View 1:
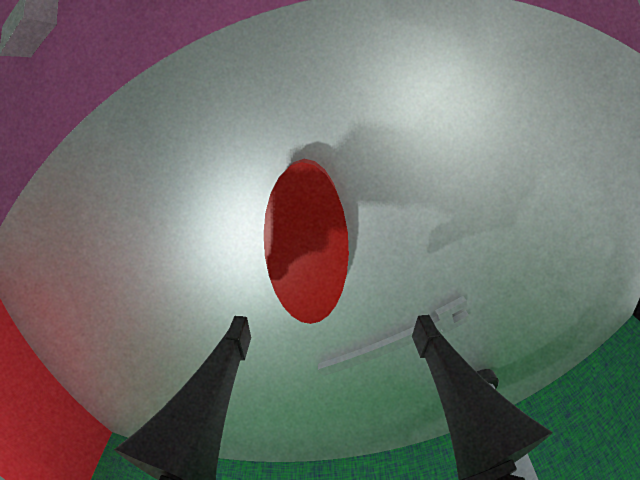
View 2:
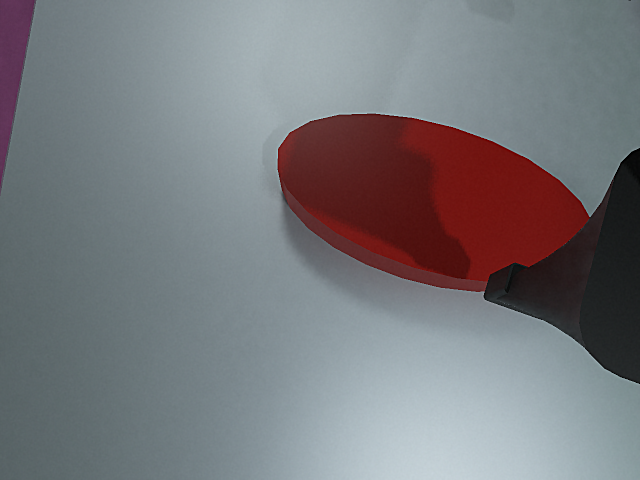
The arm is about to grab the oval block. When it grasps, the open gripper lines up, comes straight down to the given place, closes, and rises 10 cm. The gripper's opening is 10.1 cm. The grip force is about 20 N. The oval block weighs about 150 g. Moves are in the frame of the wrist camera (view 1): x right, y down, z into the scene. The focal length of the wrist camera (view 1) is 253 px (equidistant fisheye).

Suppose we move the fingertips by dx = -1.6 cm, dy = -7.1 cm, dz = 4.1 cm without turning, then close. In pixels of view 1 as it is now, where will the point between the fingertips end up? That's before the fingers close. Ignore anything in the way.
(308, 215)

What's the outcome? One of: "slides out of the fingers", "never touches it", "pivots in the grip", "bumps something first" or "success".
success

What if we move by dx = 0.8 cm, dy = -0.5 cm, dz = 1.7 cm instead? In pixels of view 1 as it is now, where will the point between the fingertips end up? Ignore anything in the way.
(344, 314)

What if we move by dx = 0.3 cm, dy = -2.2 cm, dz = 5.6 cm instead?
(333, 279)

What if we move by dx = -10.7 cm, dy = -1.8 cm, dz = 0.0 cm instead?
(169, 293)

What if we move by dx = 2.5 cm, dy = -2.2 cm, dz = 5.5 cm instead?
(361, 279)

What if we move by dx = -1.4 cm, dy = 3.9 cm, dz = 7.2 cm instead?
(313, 342)

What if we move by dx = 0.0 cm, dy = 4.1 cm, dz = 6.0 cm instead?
(329, 350)

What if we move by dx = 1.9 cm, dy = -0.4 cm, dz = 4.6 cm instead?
(355, 304)

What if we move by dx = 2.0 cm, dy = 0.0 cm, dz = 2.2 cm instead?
(361, 318)
